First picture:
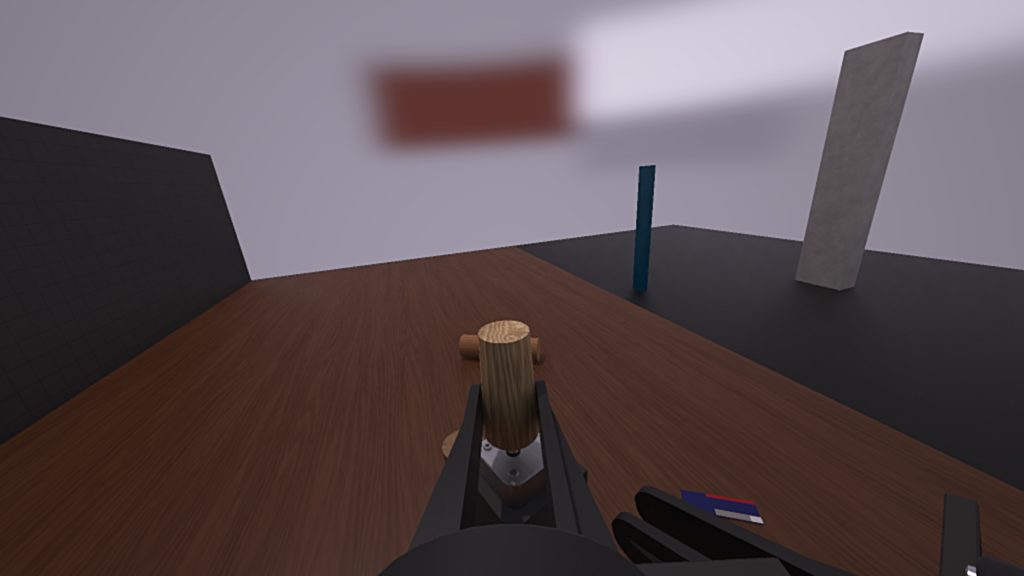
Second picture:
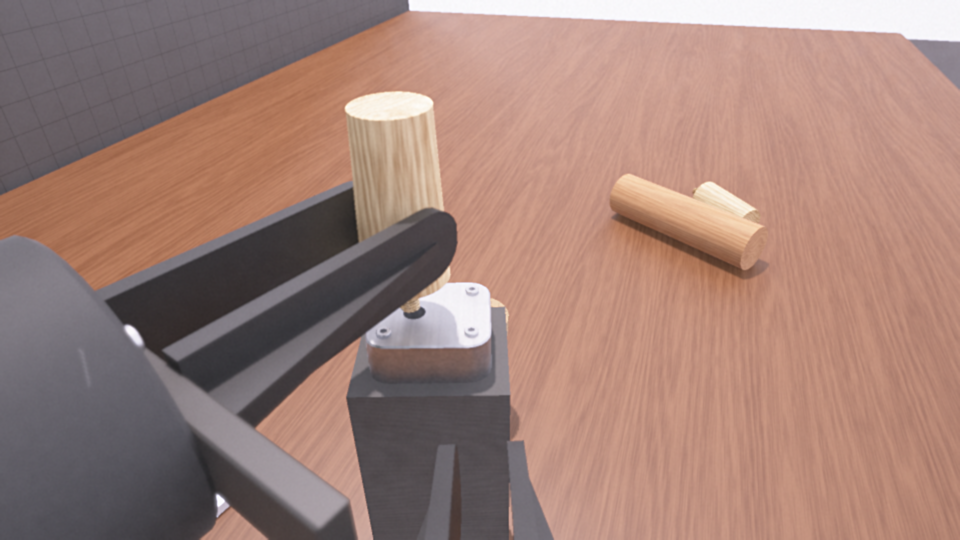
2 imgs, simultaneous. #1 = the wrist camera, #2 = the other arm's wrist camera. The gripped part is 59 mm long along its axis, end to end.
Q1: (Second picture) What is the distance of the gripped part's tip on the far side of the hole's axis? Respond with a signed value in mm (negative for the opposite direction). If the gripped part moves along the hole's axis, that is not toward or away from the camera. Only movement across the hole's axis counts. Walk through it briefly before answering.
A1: The second picture: tip at (410, 306), hole at (414, 312)
The first picture: tip at (513, 448), hole at (513, 451)
Let g be the gap along the axis, d the offset away from the second picture's camera, and s the offset to the right in the second picture
s ≈ -1.1 mm
In the second picture it looks 1.8 mm out along the axis: 0.8 g + 0.6 d = 1.8
In the first picture it looks 0.1 mm across the axis (right is positive): -0.69 d + 0.73 s = 0.1
Solving: g = 3.2 mm, d = -1.3 mm
Final answer: -1.3
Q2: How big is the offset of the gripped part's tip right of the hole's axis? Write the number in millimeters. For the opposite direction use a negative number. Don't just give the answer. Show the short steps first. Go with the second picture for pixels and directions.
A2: Tip at (410, 306), hole at (414, 312)
Gap along the axis ≈ 3.2 mm
Pushed straight in, it lands at (410, 315)
Its miss has a component of 3.8 px left
Scale that way ≈ 3.43 px/mm
Offset = 3.8 / 3.43 = 1.1 mm
Final answer: -1.1
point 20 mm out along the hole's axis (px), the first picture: (510, 415)
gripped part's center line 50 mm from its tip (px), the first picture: (505, 351)
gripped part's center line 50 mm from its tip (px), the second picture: (393, 142)
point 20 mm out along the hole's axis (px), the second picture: (408, 254)
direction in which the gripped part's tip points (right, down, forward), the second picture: [0.02, 0.84, 0.55]
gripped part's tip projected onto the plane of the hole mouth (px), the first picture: (513, 454)
